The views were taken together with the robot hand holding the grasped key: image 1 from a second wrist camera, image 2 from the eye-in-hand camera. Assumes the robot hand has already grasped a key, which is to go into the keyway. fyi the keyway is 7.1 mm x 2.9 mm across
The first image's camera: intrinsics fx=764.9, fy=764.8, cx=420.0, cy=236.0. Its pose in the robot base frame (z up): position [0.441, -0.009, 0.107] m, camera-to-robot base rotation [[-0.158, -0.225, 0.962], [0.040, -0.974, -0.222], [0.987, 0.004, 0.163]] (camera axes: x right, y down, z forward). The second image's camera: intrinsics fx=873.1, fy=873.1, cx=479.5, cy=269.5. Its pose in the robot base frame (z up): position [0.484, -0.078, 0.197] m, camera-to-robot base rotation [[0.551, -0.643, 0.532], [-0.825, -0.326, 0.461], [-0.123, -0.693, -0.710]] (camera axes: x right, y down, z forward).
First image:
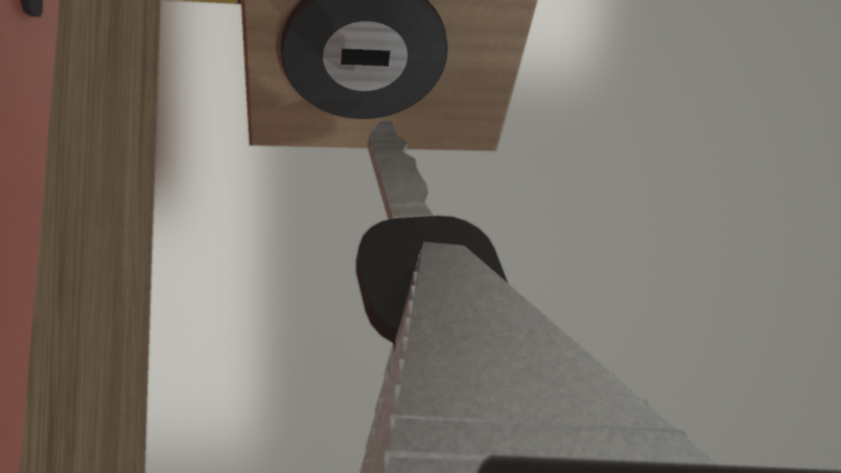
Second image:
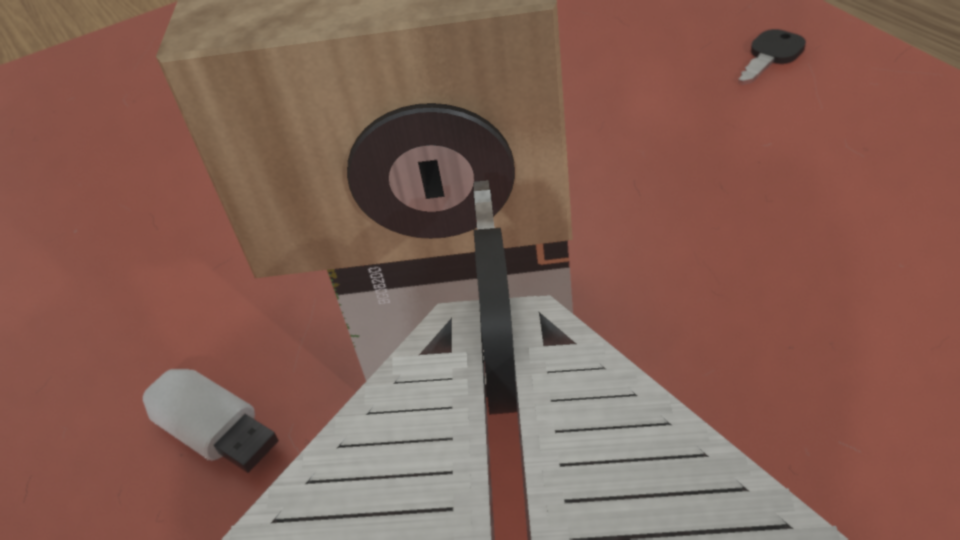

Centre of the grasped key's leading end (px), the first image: (384, 126)
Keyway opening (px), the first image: (365, 57)
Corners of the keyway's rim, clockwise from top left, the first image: (341, 48), (390, 50), (388, 66), (340, 64)
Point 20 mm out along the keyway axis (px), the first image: (374, 151)
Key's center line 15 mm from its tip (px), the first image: (408, 201)
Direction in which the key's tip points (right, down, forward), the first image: [-0.24, -0.77, 0.59]
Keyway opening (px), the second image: (431, 179)
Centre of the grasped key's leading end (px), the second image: (481, 187)
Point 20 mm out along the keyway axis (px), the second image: (432, 278)
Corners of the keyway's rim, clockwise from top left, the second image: (417, 161), (437, 159), (444, 196), (425, 199)
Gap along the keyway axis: 6.7 mm
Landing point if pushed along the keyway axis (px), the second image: (479, 156)
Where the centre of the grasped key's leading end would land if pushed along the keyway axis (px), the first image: (381, 97)

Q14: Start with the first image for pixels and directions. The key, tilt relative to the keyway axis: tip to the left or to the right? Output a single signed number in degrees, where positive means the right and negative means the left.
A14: -8

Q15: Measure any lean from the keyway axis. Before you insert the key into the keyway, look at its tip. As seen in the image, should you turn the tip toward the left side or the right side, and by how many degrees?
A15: The right side, 8 degrees

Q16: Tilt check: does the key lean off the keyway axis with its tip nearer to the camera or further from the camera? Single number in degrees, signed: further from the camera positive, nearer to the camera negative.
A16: -3

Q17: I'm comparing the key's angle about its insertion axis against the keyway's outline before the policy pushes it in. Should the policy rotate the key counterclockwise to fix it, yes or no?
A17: Yes.

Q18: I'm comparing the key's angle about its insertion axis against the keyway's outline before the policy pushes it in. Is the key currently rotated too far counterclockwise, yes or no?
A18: No.

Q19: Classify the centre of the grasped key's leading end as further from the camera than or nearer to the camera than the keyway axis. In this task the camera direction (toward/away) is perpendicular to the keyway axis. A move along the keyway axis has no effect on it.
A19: Further

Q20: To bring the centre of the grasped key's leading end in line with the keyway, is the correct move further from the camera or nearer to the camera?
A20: Nearer

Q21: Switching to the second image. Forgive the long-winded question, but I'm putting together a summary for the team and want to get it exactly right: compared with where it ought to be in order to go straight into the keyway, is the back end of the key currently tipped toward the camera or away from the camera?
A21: Toward
